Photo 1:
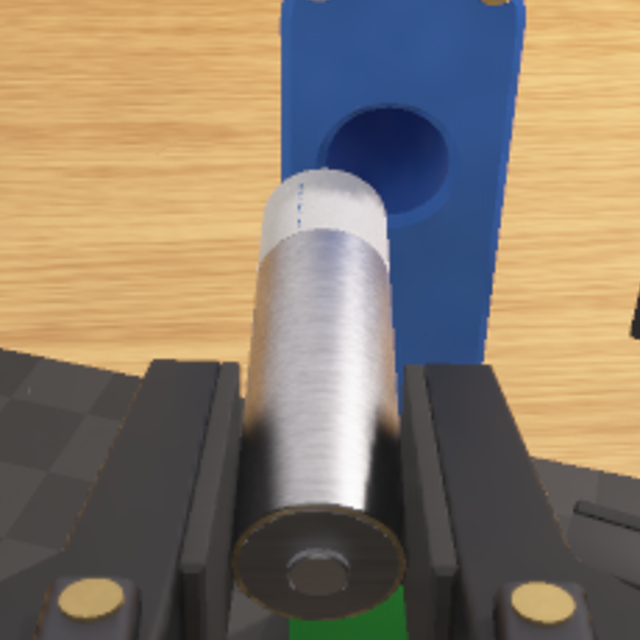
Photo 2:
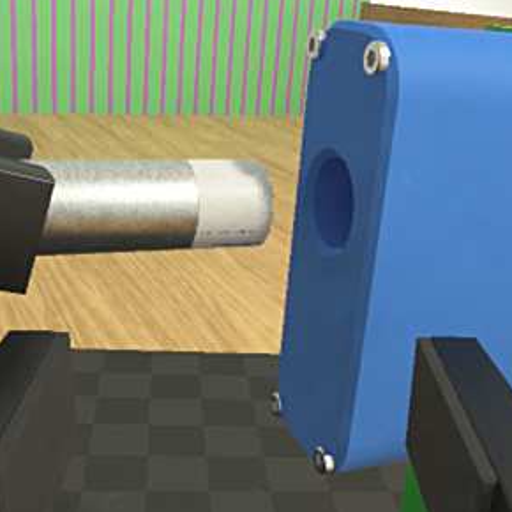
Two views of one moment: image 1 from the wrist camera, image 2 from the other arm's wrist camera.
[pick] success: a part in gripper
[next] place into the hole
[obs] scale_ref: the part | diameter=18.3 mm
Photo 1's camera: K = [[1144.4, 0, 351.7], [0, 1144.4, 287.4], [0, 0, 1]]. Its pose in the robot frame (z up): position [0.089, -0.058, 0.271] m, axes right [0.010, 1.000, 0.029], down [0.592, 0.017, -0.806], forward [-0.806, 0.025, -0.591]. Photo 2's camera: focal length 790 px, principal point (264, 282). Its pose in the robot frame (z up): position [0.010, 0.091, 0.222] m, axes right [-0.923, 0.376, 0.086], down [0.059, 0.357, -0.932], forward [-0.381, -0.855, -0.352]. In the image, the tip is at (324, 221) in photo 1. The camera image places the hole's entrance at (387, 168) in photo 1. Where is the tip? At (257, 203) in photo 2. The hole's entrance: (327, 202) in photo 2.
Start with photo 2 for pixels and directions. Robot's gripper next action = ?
Shift the part 10.0 mm towards the camera. Then push it straight in.
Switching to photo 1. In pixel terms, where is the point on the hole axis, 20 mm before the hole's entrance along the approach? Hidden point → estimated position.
(392, 240)
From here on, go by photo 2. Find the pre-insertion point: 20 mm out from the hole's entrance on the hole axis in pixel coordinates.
(236, 205)
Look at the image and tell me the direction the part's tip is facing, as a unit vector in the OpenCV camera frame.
[0.92, -0.06, 0.38]
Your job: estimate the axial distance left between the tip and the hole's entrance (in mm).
11.4
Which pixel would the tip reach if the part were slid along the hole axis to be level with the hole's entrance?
(306, 202)
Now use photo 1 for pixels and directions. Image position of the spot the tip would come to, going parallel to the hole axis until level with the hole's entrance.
(325, 181)
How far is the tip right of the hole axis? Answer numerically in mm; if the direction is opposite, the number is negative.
-9.8
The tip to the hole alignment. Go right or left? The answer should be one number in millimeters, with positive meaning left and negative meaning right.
-9.8
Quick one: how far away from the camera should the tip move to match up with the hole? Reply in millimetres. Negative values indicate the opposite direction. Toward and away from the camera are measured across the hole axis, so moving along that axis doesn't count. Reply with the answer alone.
-2.0
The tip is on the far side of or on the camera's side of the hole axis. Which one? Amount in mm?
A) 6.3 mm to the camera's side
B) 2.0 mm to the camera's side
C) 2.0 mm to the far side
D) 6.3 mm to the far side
C
